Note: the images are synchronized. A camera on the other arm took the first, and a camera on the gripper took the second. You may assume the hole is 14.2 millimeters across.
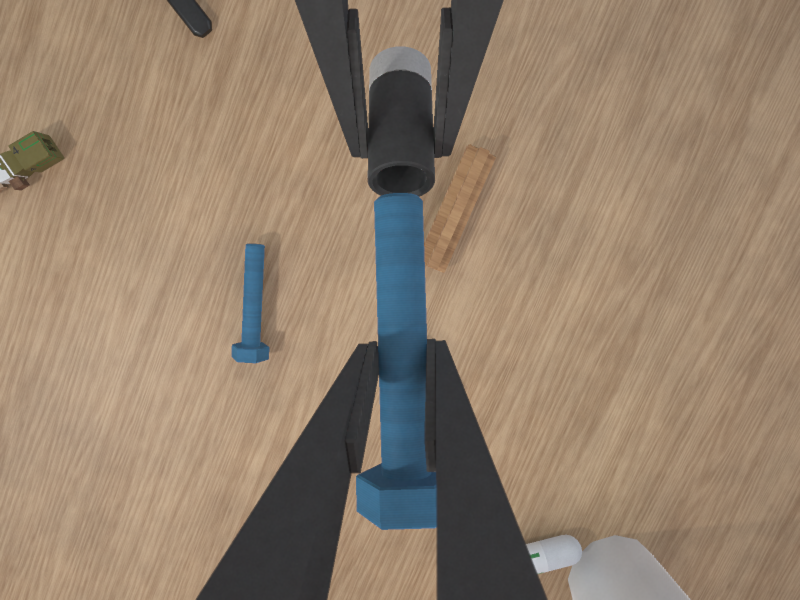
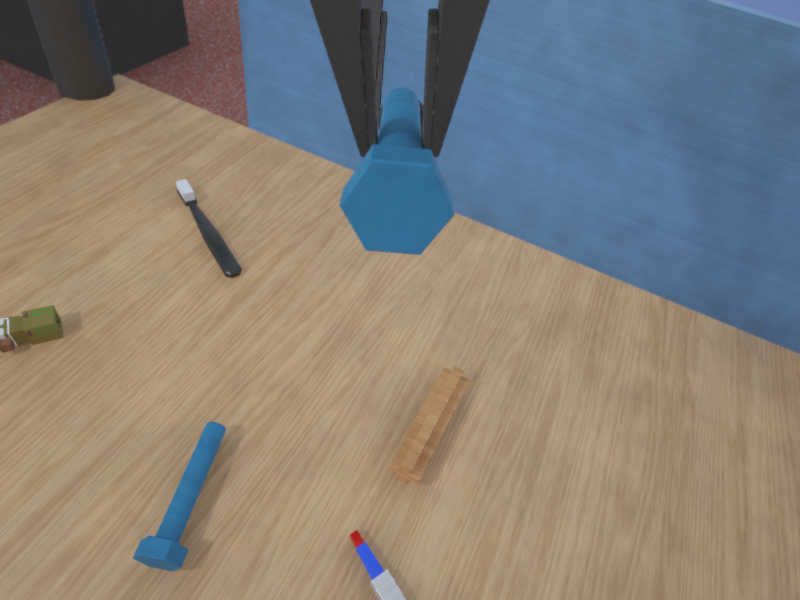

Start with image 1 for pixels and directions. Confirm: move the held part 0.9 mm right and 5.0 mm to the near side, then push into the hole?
Not yet. That move goes the wrong way. Swing the held part's back end 18° to the near side, pivoting on its tip. Shift the held part 0.9 mm right and 5.0 mm to the far side. Then slide it straight in.
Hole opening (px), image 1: (401, 182)
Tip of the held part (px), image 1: (398, 198)
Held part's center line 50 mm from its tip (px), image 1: (403, 385)
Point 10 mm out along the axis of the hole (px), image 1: (401, 213)
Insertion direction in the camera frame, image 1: [-0.01, -0.94, 0.35]
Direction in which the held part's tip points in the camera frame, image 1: [-0.03, -1.00, 0.04]
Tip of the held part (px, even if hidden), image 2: (401, 105)
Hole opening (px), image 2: (402, 120)
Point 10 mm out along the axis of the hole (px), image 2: (402, 120)
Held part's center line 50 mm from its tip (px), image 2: (399, 157)
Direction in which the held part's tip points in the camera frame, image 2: [0.01, -0.60, 0.80]
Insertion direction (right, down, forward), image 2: [0.01, -0.32, 0.95]
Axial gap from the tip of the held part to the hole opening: 8.1 mm
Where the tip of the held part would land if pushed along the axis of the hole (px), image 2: (401, 106)
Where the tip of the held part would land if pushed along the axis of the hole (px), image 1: (398, 172)

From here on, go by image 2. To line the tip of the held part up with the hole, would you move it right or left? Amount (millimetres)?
Right, 0.4 mm

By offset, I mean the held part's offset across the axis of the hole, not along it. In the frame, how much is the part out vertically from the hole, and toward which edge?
5.0 mm, toward the top edge
